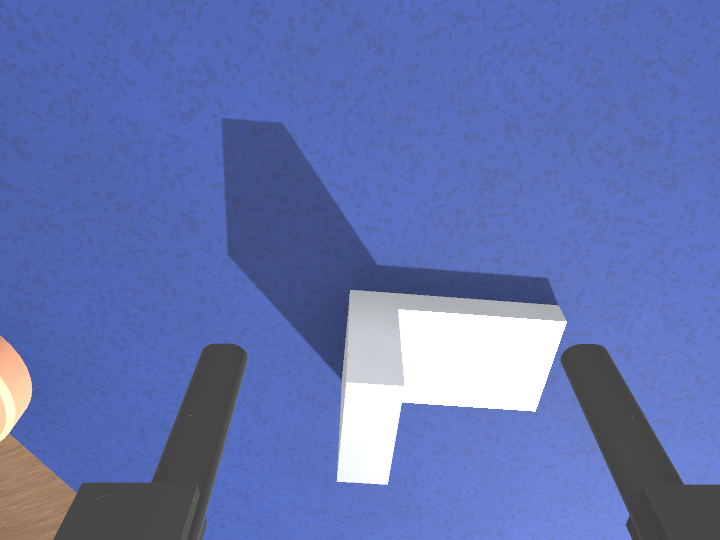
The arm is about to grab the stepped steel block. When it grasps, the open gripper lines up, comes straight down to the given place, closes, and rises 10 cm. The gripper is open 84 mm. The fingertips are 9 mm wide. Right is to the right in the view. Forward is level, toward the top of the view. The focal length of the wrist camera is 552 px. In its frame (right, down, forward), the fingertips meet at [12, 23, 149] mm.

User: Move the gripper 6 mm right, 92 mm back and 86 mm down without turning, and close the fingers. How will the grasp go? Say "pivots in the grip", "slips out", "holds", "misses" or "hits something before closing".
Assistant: holds

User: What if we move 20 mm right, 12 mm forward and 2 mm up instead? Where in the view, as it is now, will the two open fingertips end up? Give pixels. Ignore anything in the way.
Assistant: [318, 322] and [647, 322]

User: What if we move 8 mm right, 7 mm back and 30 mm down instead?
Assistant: [291, 309] and [551, 309]

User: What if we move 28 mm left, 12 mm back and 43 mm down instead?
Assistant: [193, 299] and [434, 299]

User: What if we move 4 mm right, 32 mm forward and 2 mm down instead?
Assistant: [252, 248] and [599, 248]
